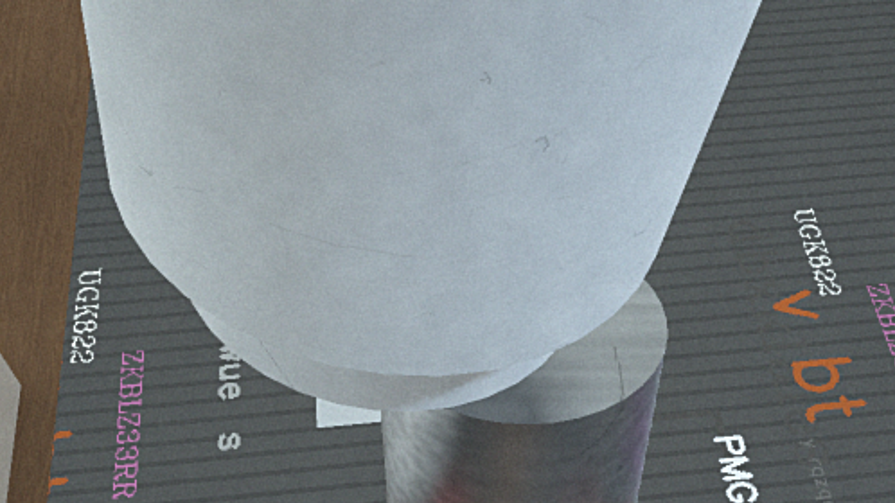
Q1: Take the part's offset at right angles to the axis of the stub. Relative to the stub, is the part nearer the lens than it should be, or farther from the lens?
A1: Nearer
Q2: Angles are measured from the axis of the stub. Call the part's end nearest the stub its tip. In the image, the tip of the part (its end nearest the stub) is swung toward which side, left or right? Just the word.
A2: left
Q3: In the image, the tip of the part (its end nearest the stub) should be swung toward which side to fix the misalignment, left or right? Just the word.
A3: right
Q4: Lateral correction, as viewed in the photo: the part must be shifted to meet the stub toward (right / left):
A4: Right
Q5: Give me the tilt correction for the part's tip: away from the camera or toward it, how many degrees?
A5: Toward the camera, 9°
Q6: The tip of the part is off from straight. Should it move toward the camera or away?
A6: toward
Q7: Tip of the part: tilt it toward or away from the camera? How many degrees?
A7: Toward, 9°
